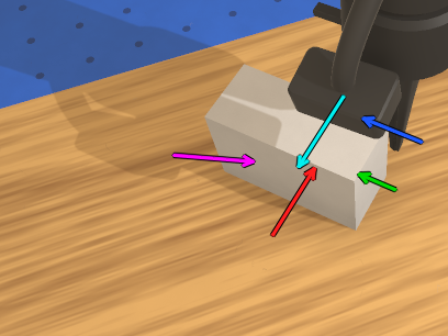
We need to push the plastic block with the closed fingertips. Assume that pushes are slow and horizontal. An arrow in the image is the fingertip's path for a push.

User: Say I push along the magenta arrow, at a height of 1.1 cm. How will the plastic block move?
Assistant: It slides along with almost no turn.
